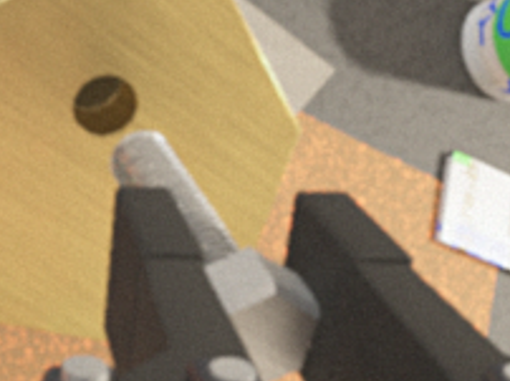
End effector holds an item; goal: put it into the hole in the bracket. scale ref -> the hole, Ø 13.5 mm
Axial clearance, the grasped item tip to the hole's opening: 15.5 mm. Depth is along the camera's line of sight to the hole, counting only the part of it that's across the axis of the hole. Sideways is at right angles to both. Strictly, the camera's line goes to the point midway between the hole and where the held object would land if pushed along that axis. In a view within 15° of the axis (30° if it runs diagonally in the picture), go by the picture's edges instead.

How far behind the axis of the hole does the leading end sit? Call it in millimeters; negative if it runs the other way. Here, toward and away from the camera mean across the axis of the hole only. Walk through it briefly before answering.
Leading end at [138, 157], hole at [105, 106]
Gap along the axis ≈ 15.5 mm
Pushed straight in, it lands at [123, 129]
Its miss has a component of 28.3 px away from the viewer
Scale that way ≈ 4.6 px/mm
Offset = 28.3 / 4.6 = 6.2 mm
Final answer: 6.2
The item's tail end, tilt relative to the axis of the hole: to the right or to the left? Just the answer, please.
Right
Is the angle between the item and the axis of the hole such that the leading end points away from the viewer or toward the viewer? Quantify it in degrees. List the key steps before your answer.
Leading end at [138, 157]
50 mm back along its center line: [242, 321]
If it were straight, that would be at [208, 282]
The difference has a component of 53.6 px away from the viewer
At about 5.73 px/mm, that's 53.6 / 5.73 = 9.4 mm
Its tail end leans asin(9.4 / 50) = 11° that way, so its leading end points toward the viewer
Final answer: Toward, 11°
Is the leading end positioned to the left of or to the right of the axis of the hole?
Right
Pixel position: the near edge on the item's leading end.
[126, 135]
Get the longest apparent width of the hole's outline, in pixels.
68 px
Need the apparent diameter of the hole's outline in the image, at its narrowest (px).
62 px
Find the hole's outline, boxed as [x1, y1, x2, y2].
[72, 74, 138, 138]
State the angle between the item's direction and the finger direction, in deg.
15°
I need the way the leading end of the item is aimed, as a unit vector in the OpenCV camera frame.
[-0.19, -0.54, 0.82]
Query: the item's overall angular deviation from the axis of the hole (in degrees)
11°
